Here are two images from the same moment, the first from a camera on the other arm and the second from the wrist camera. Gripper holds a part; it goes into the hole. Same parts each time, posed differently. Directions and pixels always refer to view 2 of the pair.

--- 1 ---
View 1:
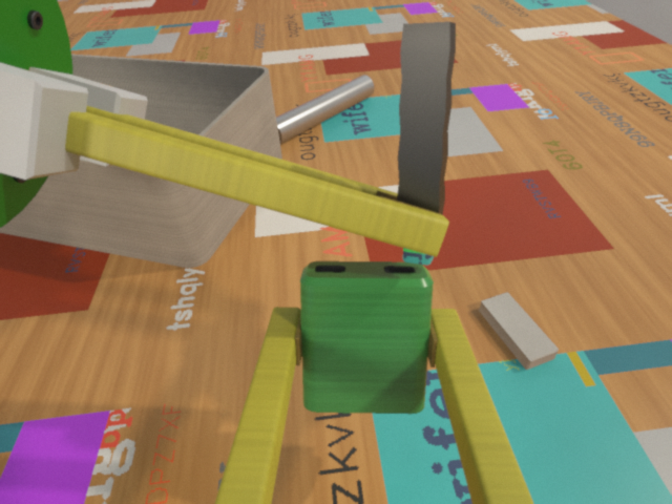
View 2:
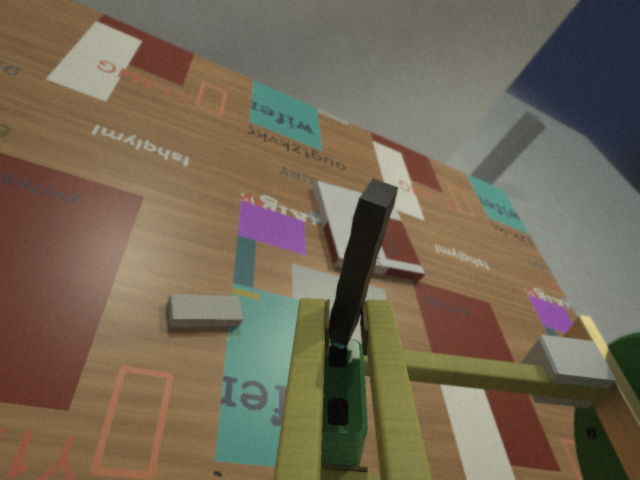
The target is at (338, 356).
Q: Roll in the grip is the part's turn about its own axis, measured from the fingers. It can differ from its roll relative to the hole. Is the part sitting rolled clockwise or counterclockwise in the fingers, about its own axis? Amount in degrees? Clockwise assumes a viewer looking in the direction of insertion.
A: clockwise, 22°
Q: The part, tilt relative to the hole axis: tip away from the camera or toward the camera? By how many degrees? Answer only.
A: away, 1°
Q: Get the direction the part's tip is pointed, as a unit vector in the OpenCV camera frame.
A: [-0.14, 0.75, 0.65]

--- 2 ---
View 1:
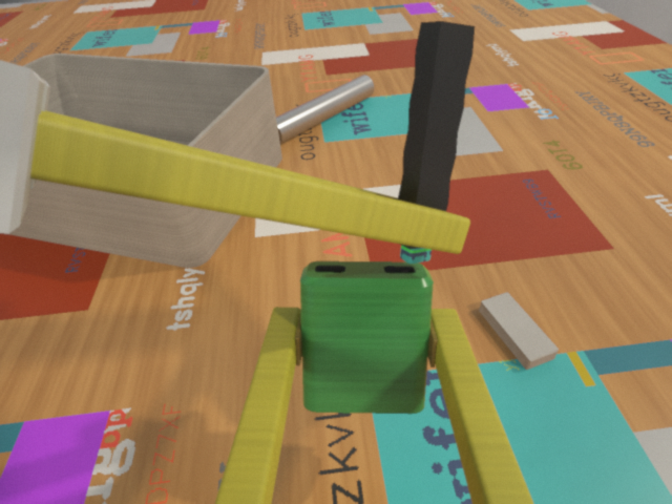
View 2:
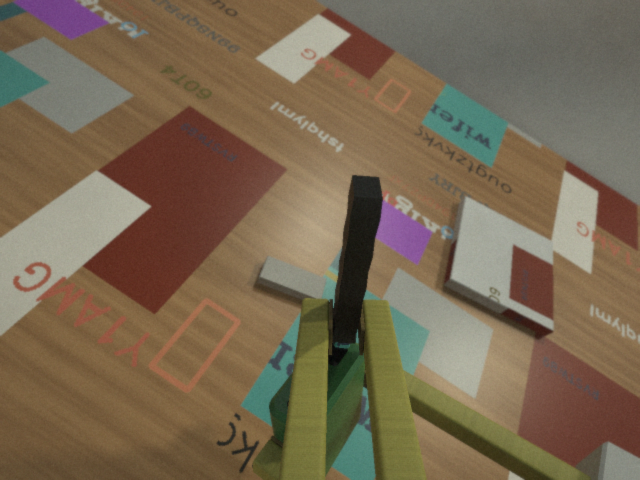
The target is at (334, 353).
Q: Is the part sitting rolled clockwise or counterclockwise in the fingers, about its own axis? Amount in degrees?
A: counterclockwise, 1°
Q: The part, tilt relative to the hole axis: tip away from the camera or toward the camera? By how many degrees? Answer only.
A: toward, 1°
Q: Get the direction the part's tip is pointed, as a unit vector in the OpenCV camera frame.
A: [-0.08, 0.78, 0.62]

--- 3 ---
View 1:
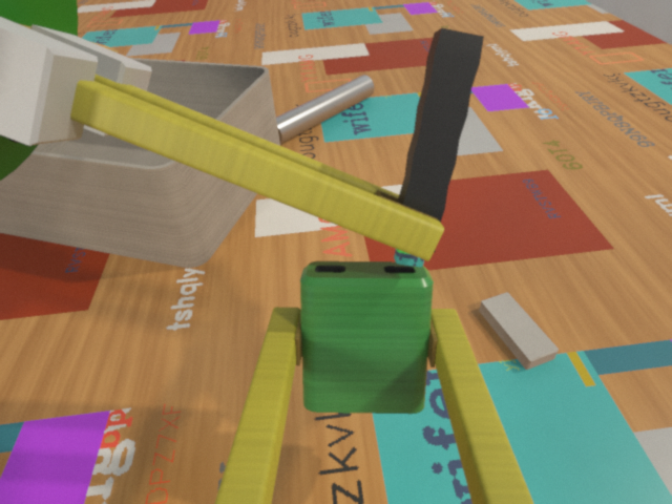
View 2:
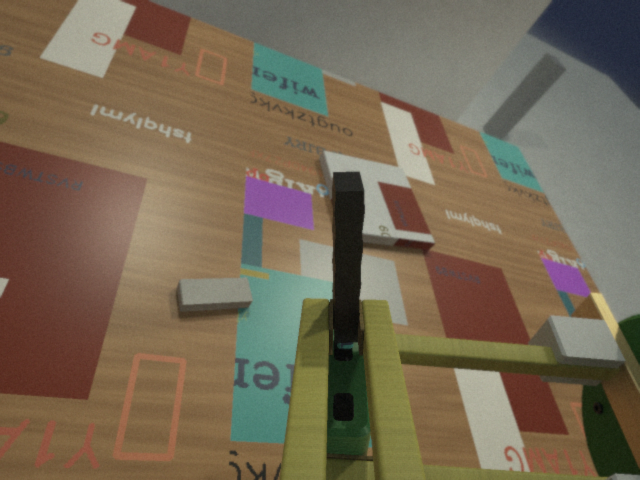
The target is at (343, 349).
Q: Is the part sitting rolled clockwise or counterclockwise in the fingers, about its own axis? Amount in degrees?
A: counterclockwise, 4°
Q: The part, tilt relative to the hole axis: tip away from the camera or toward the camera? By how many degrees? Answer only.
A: toward, 9°
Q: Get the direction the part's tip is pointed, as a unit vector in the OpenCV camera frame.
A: [0.01, 0.81, 0.59]

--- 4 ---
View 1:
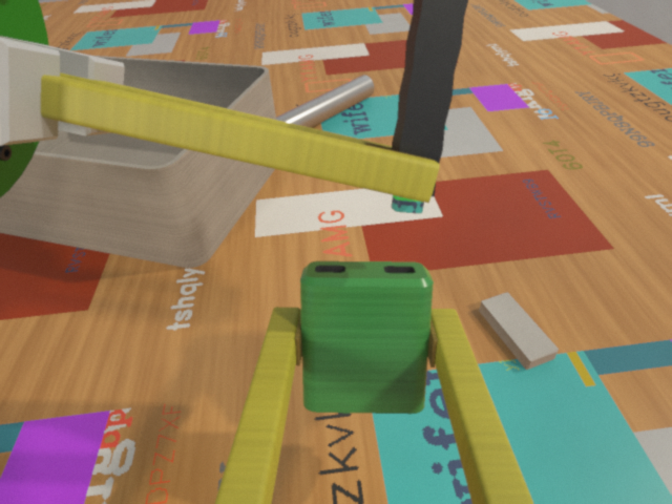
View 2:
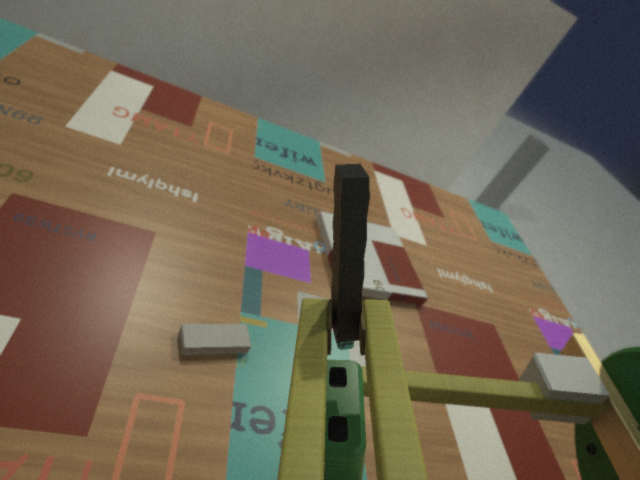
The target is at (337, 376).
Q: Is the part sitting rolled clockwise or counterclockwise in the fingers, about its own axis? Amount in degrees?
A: counterclockwise, 10°
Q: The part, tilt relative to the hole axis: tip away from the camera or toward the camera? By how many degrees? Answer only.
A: toward, 6°
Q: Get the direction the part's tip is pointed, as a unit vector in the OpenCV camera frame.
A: [-0.01, 0.87, 0.49]

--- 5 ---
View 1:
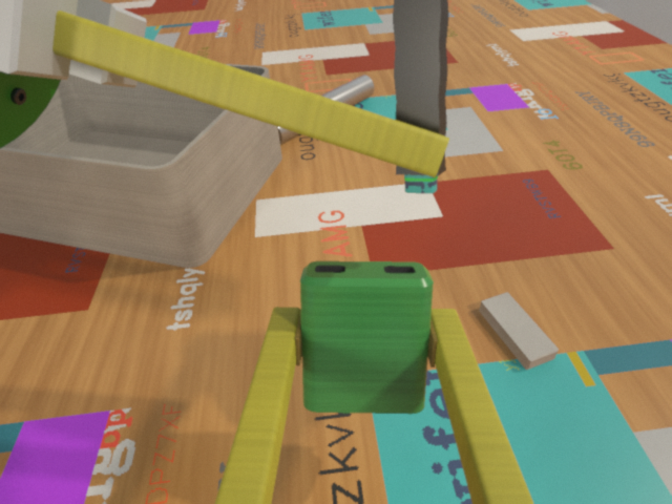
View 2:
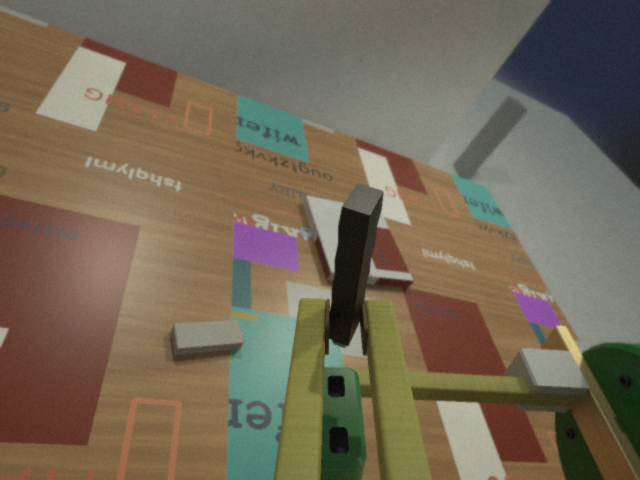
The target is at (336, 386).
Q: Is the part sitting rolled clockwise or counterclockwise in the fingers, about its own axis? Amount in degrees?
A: clockwise, 22°
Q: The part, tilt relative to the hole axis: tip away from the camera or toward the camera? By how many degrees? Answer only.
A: away, 3°
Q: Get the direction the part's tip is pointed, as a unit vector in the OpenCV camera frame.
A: [-0.06, 0.72, 0.69]

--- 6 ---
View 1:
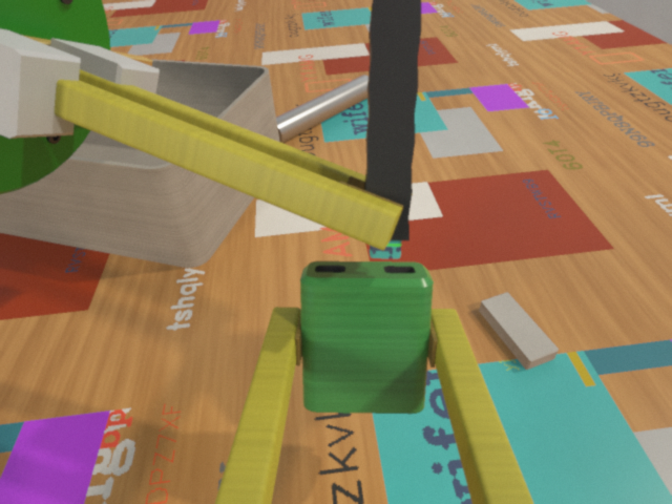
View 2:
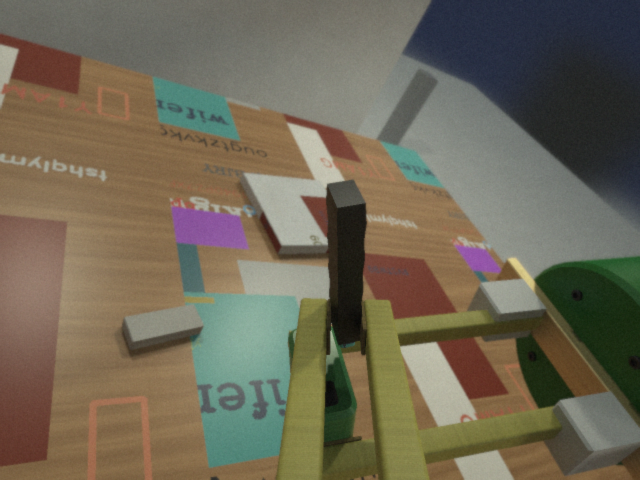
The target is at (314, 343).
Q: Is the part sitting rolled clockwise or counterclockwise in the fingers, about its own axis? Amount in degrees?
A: counterclockwise, 15°
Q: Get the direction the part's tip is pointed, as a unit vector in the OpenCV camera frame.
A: [0.03, 0.75, 0.67]
